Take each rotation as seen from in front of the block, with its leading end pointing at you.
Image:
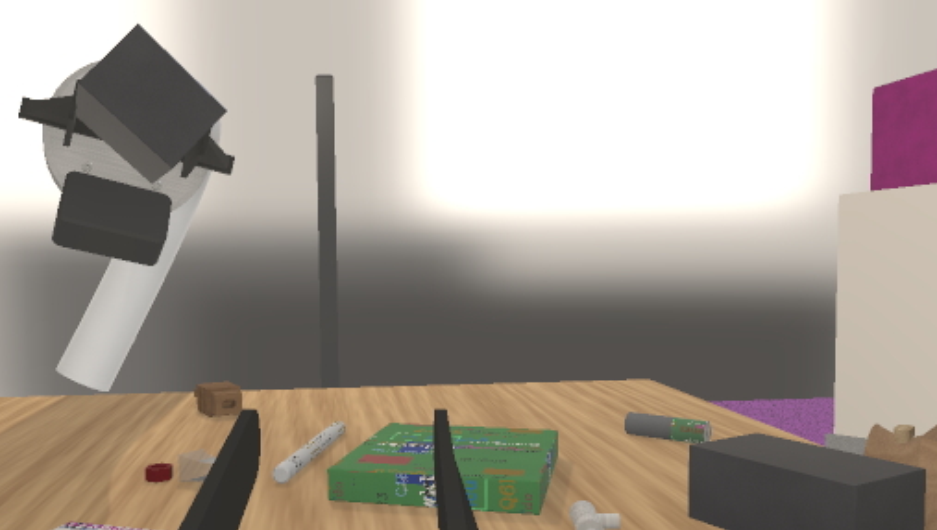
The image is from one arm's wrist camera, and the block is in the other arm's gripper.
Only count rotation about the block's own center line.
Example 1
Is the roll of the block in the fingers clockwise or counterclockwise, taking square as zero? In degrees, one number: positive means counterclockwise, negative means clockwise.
-29

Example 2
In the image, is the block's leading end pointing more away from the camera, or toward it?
toward
